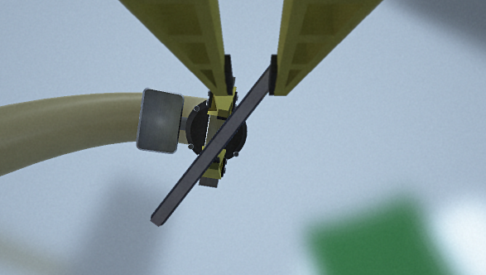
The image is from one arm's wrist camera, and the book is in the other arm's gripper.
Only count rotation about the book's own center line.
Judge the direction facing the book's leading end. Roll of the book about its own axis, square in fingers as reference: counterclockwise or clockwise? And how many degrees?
29° clockwise
